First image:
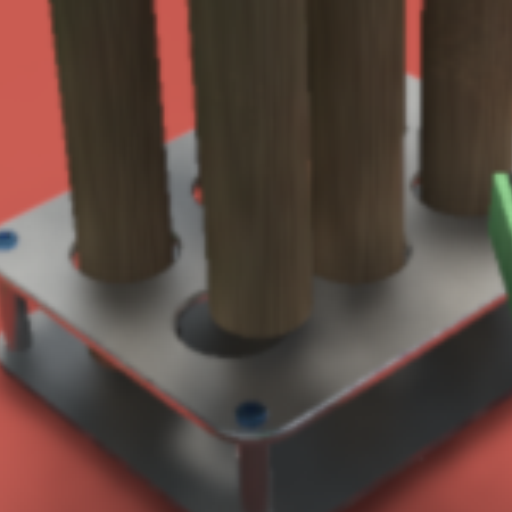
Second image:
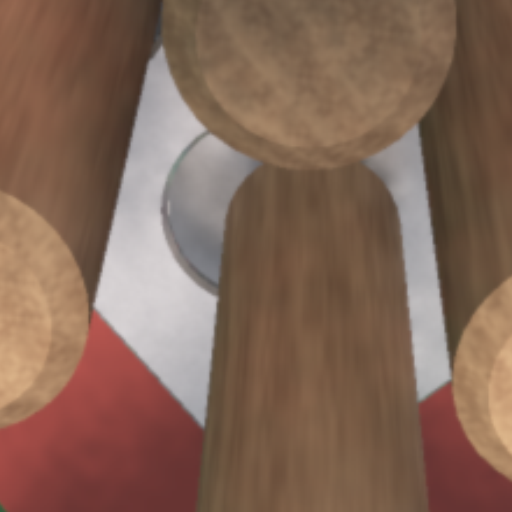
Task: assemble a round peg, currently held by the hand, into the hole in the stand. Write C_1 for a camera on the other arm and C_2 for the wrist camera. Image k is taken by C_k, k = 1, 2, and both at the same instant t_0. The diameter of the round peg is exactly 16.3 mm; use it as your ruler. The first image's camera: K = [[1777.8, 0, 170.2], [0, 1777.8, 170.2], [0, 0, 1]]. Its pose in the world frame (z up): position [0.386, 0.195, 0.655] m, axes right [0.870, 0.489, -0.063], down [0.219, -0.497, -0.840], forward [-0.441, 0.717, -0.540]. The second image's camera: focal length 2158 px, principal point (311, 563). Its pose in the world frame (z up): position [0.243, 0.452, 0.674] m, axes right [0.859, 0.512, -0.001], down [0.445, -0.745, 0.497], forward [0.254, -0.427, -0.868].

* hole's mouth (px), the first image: (232, 320)
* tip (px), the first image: (261, 314)
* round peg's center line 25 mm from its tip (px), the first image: (255, 181)
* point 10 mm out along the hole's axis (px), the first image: (229, 268)
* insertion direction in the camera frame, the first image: [0.06, 0.84, 0.54]
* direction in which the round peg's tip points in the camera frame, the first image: [0.06, 0.84, 0.54]
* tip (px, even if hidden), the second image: (312, 226)
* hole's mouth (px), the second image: (263, 213)
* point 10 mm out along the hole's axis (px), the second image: (261, 253)
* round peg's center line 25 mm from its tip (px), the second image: (312, 335)
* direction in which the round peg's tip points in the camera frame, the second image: [0.00, -0.50, 0.87]
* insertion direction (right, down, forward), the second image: [0.00, -0.50, 0.87]
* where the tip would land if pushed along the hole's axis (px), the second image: (312, 221)
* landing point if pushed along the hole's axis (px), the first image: (261, 321)

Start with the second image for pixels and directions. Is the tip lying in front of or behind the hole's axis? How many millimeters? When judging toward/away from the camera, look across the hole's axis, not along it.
behind, 0.6 mm

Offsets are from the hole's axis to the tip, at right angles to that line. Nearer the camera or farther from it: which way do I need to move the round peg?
Nearer the camera.

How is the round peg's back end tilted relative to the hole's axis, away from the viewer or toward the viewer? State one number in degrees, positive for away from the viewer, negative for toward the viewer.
0

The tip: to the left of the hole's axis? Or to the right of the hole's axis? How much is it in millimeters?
right, 4.6 mm

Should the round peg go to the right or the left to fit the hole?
It should go to the left.

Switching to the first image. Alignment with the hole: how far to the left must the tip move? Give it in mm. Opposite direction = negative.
4.6

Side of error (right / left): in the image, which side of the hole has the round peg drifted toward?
Right
